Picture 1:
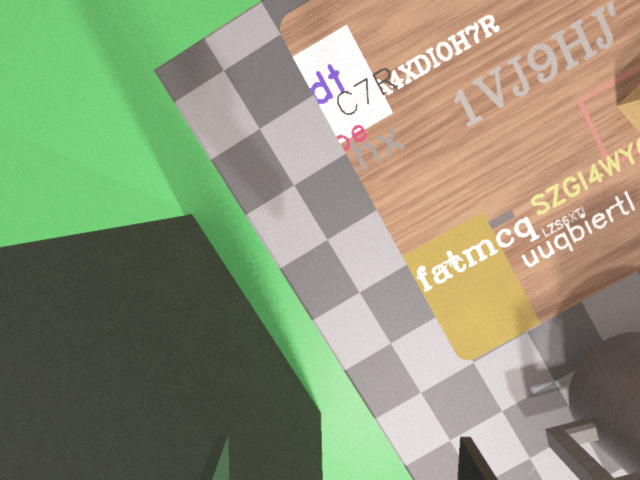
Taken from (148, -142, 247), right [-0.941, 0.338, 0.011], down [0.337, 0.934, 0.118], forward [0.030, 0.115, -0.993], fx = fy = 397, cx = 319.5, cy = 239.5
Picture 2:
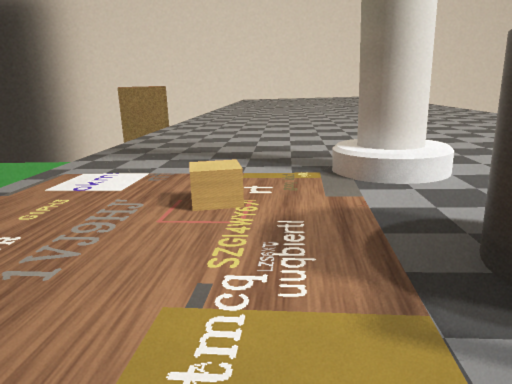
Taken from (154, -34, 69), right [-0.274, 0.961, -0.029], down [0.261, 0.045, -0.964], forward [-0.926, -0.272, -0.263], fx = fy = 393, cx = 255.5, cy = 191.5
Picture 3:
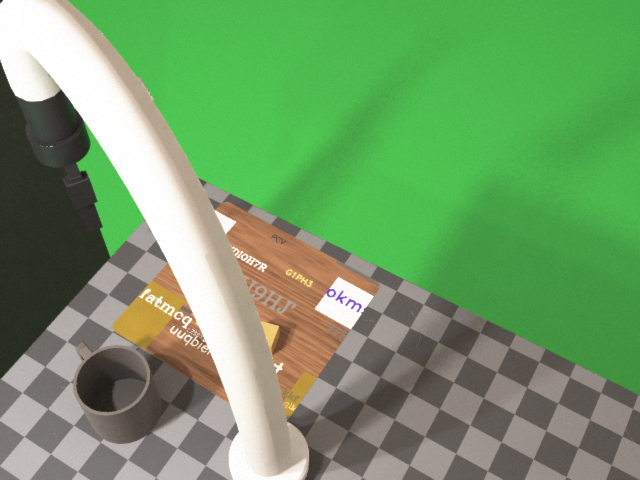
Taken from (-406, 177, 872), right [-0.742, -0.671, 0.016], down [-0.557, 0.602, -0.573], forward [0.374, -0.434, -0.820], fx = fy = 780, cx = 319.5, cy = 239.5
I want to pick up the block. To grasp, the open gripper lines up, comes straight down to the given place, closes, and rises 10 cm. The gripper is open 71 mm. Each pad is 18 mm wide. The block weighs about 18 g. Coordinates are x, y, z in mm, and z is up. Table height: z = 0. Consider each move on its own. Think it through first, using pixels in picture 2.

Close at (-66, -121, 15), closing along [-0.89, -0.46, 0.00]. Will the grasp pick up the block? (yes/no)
Open fingertips: (215, 165) and (229, 190)
Their height above the table: 15 mm
Way in: clear.
The fingers overlap it by 8 mm from their tips.
Width at the pads: 29 mm
Once gripped, the pads press on it head-on.
Weight: about 18 g
Center of mass: (215, 183), 4 mm horizontally from the middle of where it's gripped
The pads can hold that.
Answer: yes

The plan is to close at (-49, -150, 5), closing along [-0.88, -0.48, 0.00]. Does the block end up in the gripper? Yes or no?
Open fingertips: (165, 183) and (165, 214)
Their height above the table: 5 mm
Way in: clear.
Between the pads: nothing. They close 6 mm to the side of it.
Answer: No

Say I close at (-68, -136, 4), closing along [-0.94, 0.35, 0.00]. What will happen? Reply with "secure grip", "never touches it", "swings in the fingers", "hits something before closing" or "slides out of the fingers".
Open fingertips: (156, 206) and (235, 180)
Their height above the table: 4 mm
Way in: clear.
The fingers overlap it by 19 mm from their tips.
They meet a corner or a slope.
That's too steep for friction to hold.
Answer: slides out of the fingers

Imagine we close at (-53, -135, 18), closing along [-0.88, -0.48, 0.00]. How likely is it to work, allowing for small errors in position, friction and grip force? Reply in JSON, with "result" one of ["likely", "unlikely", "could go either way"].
Open fingertips: (187, 164) and (195, 190)
Their height above the table: 18 mm
Way in: clear.
The fingers overlap it by 5 mm from their tips.
Width at the pads: 29 mm
Once gripped, the pads press on it head-on.
Weight: about 18 g
Center of mass: (215, 183), 12 mm horizontally from the middle of where it's gripped
The pads can hold that.
Answer: {"result": "likely"}

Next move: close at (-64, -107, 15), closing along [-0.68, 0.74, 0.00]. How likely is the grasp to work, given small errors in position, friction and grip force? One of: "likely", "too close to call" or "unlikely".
Open fingertips: (184, 186) and (292, 171)
Their height above the table: 15 mm
Way in: clear.
The fingers overlap it by 8 mm from their tips.
Width at the pads: 29 mm
Once gripped, the pads press on it head-on.
Weight: about 18 g
Center of mass: (215, 183), 8 mm horizontally from the middle of where it's gripped
The pads can hold that.
Answer: likely

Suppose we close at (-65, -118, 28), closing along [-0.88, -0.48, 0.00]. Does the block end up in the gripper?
Open fingertips: (216, 147) and (234, 167)
Their height above the table: 28 mm
Way in: clear.
Between the pads: nothing. They close 5 mm short of it.
Answer: No
